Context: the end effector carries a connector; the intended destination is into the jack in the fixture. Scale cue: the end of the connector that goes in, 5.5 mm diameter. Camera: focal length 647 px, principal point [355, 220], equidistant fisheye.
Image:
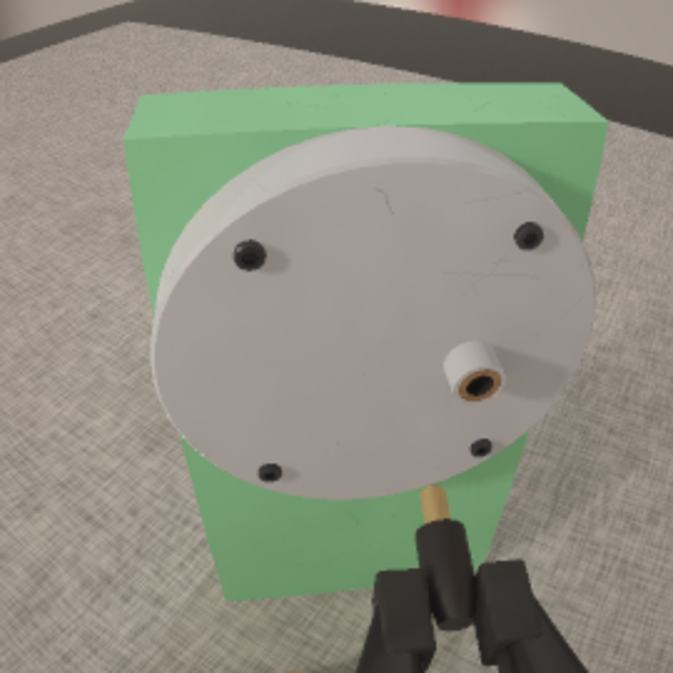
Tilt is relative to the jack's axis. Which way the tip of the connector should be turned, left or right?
It should be turned to the left.
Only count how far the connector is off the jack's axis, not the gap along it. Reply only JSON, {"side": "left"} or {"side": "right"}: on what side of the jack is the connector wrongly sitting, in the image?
{"side": "left"}
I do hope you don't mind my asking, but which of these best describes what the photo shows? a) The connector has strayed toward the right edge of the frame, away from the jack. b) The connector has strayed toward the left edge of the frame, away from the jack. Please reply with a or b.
b
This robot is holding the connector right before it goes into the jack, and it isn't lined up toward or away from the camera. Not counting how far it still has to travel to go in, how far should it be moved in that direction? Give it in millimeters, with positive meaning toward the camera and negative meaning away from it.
+13 mm
